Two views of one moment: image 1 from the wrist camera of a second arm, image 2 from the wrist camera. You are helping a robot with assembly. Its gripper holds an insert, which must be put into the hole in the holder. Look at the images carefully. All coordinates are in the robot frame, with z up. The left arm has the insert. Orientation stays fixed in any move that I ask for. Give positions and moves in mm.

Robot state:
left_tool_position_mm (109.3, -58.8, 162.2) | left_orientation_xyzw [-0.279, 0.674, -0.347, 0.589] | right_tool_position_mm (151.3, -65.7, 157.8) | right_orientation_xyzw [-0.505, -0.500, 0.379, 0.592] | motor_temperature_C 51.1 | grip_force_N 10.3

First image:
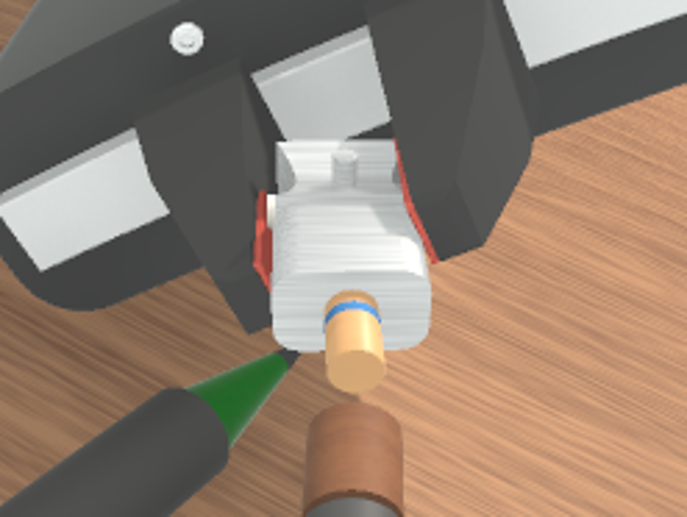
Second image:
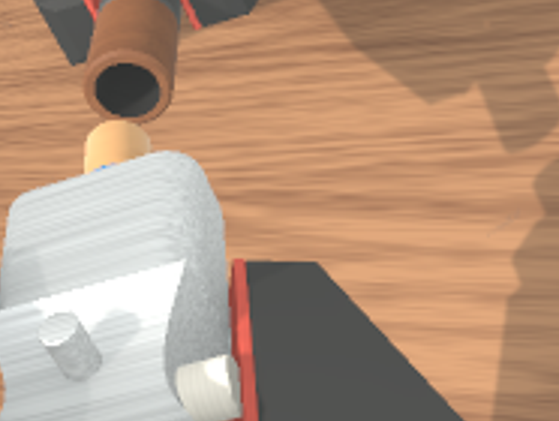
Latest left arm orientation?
[-0.279, 0.674, -0.347, 0.589]

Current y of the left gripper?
-58.8 mm
